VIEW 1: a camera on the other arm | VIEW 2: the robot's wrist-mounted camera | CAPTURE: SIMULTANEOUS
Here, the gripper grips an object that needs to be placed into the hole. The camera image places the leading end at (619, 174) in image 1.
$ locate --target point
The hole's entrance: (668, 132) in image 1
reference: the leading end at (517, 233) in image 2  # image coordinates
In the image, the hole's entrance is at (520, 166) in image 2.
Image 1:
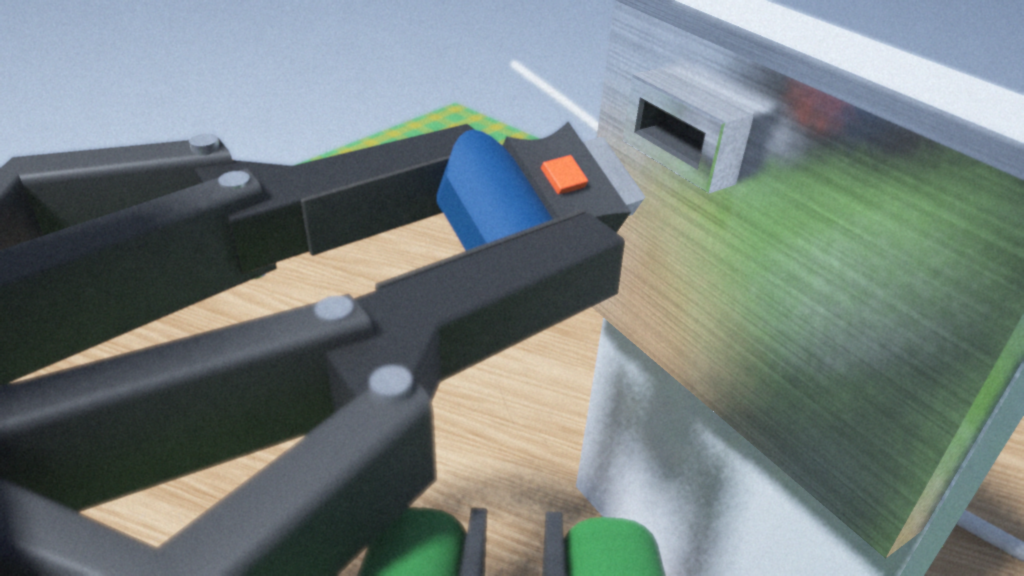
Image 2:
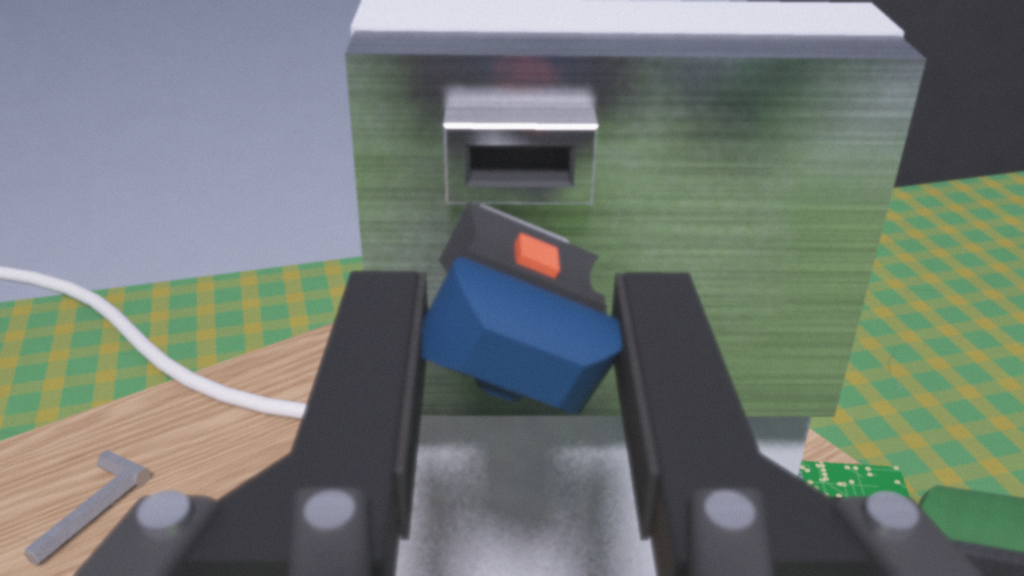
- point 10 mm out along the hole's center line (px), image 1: (626, 144)
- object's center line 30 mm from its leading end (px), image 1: (478, 216)
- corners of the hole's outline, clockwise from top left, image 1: (641, 101), (702, 135), (695, 165), (637, 130)
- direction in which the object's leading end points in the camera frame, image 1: [0.83, -0.30, 0.48]
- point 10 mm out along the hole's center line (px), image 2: (521, 195)
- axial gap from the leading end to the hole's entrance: 10.1 mm
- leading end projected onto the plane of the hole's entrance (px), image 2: (516, 201)
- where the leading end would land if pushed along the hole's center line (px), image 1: (660, 162)

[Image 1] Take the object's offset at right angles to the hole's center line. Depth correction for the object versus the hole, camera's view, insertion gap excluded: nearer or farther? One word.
nearer

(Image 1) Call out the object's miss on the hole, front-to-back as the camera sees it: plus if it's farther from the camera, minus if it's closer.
+3.9 mm

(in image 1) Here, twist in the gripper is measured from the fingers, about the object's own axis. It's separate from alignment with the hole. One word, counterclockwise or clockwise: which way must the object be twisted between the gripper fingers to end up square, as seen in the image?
counterclockwise

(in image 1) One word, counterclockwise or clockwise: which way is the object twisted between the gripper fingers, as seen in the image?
clockwise

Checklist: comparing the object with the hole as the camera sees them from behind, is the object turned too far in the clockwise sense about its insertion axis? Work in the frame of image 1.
Yes

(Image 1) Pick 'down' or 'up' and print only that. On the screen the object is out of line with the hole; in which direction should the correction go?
up
